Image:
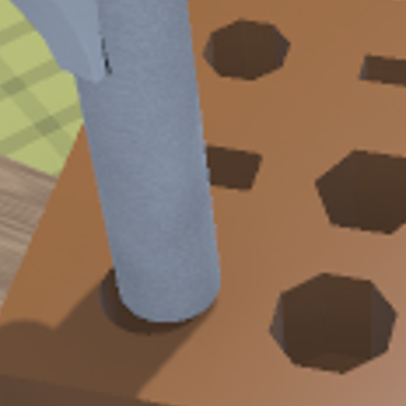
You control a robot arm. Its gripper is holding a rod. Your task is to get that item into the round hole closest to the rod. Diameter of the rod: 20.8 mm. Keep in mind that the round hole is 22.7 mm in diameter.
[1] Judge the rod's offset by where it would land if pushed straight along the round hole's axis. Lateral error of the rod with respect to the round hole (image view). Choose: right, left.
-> Right

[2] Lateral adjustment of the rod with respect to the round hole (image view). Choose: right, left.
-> Left

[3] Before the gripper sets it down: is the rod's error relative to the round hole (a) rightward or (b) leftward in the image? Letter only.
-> a
